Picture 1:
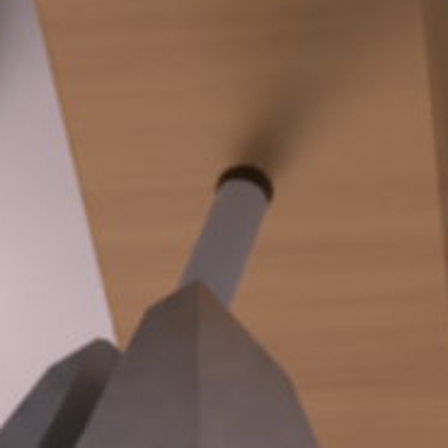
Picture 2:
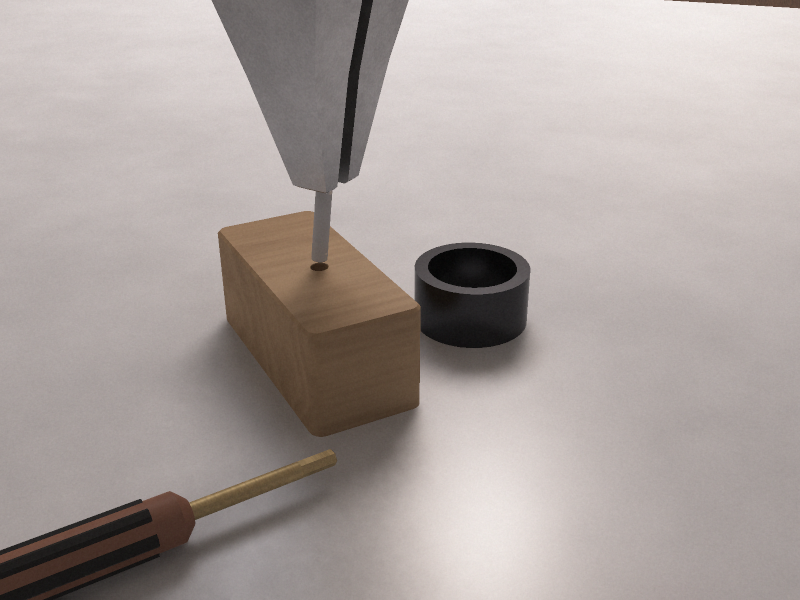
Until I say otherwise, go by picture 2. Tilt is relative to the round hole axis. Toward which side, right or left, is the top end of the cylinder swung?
right
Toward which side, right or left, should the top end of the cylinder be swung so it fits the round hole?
left
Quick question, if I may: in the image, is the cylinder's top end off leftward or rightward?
It is off 6° rightward.
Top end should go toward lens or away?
toward
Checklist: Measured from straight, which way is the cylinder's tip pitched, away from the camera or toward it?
The tip is pitched 6° toward the camera.
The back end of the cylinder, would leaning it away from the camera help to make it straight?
No
